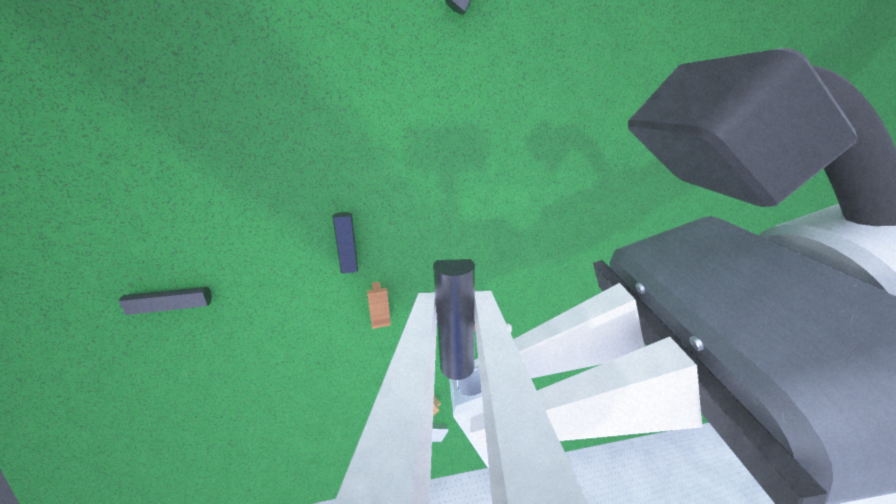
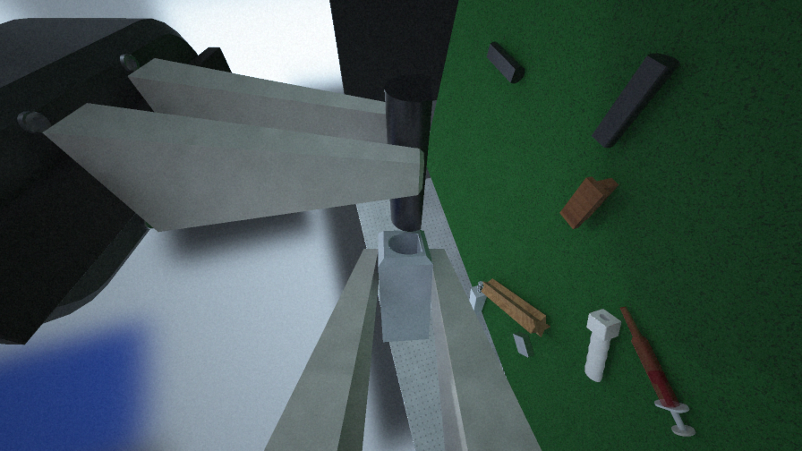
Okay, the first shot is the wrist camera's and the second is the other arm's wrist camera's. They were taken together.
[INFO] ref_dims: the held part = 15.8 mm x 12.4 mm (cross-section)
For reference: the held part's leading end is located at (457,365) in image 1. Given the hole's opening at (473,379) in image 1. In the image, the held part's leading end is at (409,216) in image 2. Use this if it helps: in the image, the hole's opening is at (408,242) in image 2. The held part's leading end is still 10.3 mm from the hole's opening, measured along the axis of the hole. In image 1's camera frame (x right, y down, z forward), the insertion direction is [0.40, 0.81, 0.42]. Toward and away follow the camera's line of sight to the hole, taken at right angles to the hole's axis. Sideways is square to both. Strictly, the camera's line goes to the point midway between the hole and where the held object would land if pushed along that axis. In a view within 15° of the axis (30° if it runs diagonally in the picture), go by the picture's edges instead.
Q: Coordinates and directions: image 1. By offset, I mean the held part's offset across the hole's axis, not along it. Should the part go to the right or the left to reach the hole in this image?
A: The right

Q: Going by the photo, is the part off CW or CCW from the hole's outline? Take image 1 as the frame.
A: It's off 5.4° CW.

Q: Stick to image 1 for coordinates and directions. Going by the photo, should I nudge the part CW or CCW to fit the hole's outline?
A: Nudge it 5.4° CCW.

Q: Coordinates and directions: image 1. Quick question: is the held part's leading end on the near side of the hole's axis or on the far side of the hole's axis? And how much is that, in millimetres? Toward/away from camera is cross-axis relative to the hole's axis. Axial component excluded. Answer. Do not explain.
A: far side, 2 mm
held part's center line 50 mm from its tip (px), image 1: (454,270)
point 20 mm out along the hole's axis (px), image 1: (457,349)
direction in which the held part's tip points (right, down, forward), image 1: [0.04, 0.89, 0.45]
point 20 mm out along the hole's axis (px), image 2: (408,199)
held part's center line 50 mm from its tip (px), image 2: (414,96)
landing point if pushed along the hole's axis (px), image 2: (409,237)
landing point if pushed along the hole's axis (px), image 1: (465,380)
